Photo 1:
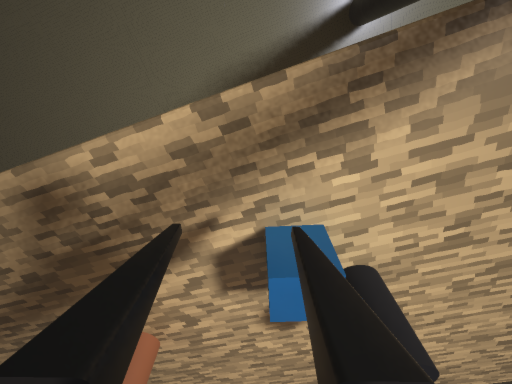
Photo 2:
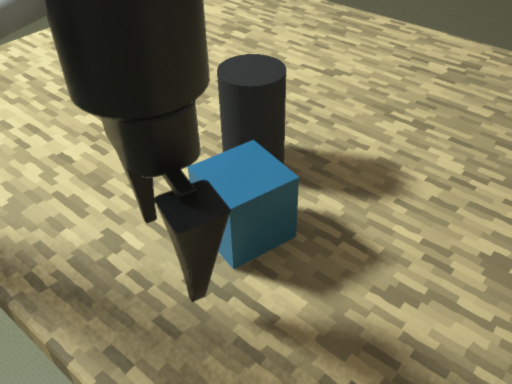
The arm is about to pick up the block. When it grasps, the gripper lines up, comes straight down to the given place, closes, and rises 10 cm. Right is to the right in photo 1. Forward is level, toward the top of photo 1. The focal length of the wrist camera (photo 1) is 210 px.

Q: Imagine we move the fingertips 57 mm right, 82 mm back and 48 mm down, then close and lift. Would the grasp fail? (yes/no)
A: no

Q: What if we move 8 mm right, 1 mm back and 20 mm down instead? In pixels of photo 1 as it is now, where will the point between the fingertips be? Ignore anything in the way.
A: (249, 212)

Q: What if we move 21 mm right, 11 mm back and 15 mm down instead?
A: (266, 227)

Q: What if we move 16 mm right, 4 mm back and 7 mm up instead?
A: (260, 240)

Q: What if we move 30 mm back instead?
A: (238, 259)

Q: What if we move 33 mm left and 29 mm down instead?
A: (198, 205)

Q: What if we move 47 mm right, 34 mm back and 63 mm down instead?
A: (288, 215)

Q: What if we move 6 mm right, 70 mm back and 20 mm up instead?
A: (247, 317)

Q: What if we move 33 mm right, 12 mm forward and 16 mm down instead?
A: (283, 202)
